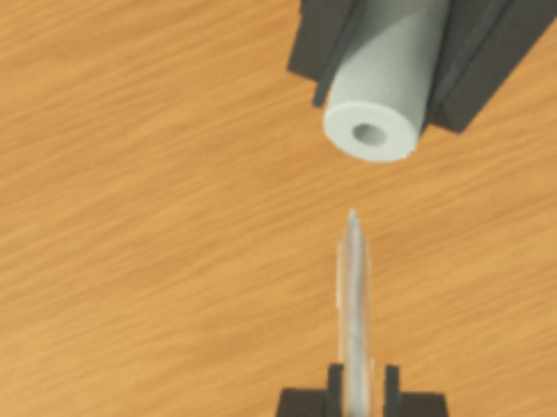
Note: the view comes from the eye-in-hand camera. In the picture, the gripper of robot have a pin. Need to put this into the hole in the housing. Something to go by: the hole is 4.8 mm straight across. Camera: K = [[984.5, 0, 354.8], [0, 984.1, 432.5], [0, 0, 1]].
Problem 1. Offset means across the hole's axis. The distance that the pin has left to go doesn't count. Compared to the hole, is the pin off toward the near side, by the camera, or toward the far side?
Toward the far side, 1 mm.

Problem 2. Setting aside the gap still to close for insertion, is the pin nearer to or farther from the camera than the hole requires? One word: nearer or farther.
farther

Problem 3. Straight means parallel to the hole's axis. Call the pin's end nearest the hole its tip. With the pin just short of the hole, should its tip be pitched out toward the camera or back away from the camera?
Out toward the camera

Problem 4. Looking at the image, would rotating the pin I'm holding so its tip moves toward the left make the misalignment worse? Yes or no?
Yes

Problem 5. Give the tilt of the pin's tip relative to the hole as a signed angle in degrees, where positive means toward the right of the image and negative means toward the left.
-12°
